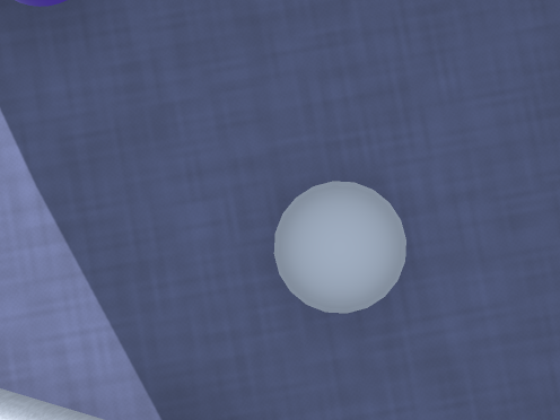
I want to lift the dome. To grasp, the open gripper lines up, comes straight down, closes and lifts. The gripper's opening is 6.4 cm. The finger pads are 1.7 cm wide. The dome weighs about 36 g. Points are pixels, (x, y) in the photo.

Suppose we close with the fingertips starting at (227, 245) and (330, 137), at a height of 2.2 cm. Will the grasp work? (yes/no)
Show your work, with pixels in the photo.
Way in: clear.
Between the pads: nothing. They close 0.5 cm to the side of it.
Answer: no
